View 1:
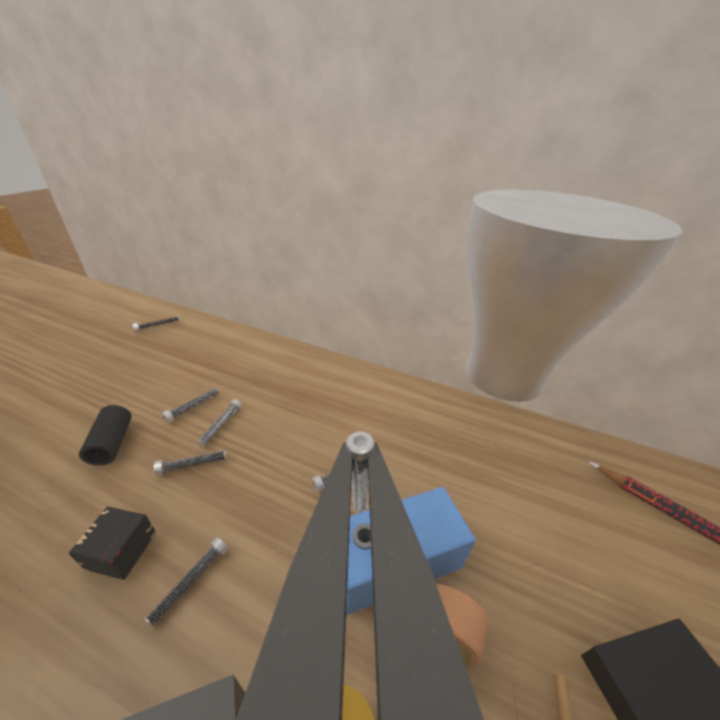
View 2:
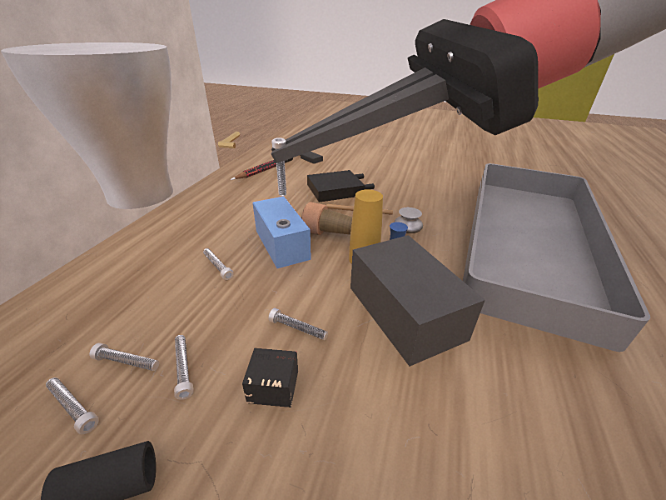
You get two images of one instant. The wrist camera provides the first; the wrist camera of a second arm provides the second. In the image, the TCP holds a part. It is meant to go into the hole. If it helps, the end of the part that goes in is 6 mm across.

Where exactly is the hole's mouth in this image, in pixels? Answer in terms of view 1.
[364, 534]
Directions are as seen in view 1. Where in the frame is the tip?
[360, 506]
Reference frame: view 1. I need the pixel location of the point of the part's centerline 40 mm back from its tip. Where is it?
[360, 441]
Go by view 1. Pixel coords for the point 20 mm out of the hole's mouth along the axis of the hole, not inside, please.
[367, 510]
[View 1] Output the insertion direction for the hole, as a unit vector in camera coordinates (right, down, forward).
[-0.05, 0.80, 0.60]
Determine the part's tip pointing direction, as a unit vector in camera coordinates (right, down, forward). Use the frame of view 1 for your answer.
[0.00, 0.80, 0.61]
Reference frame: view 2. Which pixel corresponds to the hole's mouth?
[283, 222]
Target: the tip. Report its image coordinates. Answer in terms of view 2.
[282, 194]
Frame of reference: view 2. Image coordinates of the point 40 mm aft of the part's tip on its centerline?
[278, 140]
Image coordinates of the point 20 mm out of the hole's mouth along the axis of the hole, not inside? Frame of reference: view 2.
[281, 199]
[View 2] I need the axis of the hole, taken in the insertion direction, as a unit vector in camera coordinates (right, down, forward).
[-0.02, 0.82, 0.57]
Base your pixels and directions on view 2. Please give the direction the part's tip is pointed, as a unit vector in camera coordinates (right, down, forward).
[-0.03, 0.79, 0.62]
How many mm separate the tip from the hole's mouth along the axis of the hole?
25.8 mm
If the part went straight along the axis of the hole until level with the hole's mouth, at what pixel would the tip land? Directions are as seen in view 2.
[284, 224]
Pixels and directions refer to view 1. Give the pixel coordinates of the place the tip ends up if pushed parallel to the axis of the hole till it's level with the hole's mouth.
[357, 537]
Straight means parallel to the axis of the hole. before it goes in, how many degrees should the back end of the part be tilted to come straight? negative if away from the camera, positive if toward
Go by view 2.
-3°
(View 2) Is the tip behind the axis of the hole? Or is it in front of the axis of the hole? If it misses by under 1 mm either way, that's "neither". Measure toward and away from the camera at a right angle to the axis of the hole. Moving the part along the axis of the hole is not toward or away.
In front
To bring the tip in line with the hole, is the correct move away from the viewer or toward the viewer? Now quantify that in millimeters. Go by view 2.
Away, 3.6 mm
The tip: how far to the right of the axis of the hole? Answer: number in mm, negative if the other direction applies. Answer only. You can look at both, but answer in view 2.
1.2
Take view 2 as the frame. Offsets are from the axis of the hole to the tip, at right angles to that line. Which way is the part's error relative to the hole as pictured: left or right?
Right
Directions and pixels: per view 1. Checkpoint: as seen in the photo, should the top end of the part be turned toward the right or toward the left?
right
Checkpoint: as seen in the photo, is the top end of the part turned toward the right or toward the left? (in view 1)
left
